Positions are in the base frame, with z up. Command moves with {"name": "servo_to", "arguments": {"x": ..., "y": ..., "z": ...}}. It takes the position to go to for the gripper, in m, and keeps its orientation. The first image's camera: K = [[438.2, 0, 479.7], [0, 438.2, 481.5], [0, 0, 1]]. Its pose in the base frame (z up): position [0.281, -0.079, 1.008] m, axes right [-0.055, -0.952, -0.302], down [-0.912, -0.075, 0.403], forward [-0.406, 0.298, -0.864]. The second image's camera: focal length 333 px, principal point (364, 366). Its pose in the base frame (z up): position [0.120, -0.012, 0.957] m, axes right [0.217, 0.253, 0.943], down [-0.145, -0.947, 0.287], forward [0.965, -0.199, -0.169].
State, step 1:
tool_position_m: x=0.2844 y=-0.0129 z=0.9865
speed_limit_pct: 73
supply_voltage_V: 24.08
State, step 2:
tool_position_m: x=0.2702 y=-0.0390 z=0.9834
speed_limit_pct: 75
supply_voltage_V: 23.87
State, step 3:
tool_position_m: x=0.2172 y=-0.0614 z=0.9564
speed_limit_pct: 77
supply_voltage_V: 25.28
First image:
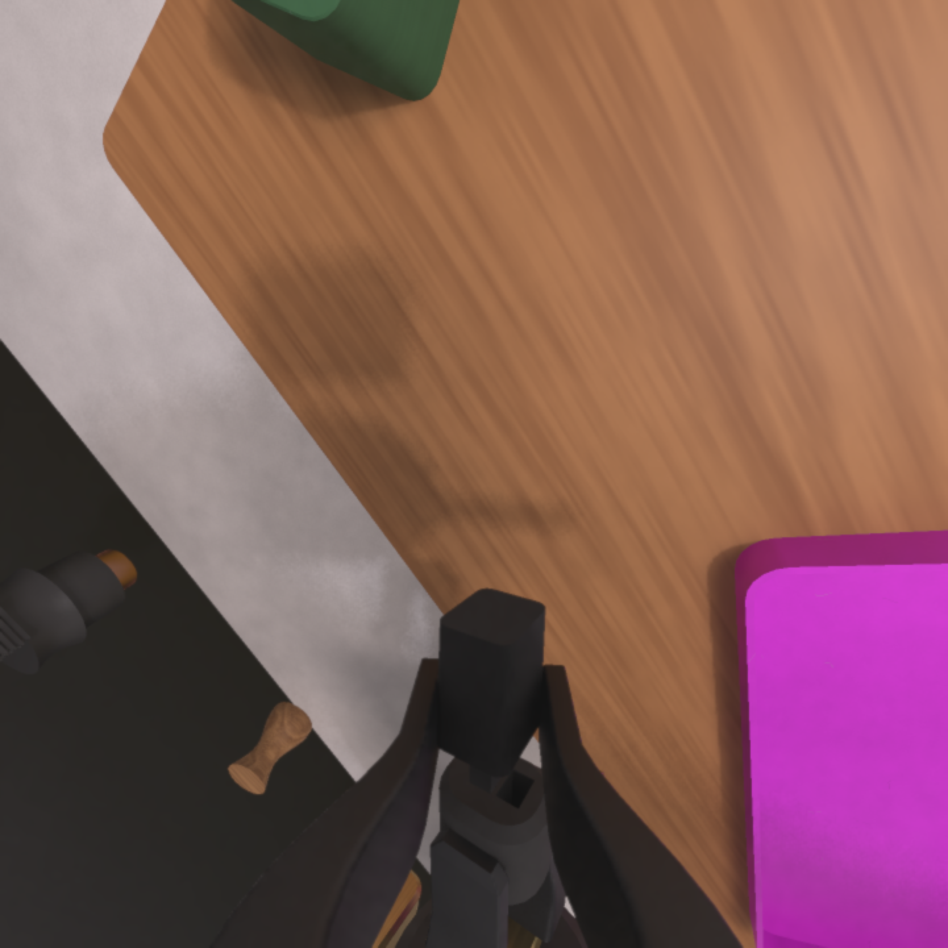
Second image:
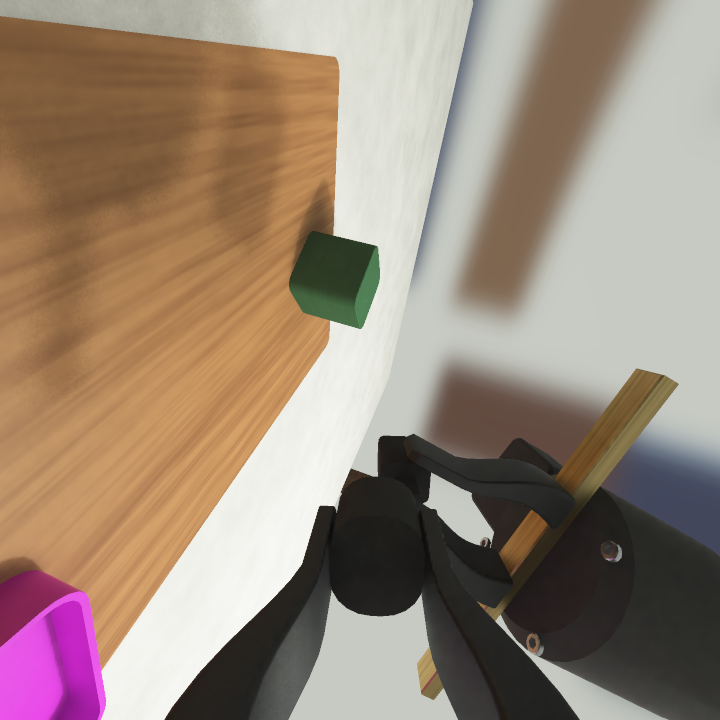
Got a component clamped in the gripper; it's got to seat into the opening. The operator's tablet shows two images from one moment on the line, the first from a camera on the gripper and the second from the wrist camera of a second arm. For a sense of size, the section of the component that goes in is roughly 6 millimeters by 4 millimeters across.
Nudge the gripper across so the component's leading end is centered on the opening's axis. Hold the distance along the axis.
{"name": "servo_to", "arguments": {"x": 0.2156, "y": -0.0641, "z": 0.9476}}
